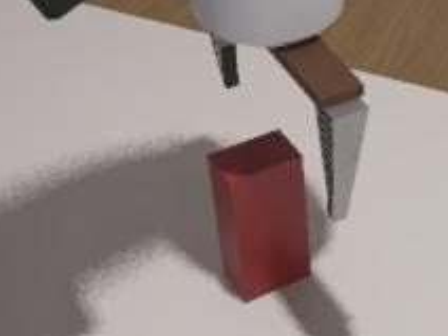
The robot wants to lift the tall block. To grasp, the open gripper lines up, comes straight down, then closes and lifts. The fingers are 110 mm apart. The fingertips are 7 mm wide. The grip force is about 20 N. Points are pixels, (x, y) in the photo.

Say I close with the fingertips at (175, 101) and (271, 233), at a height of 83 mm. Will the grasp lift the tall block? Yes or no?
No
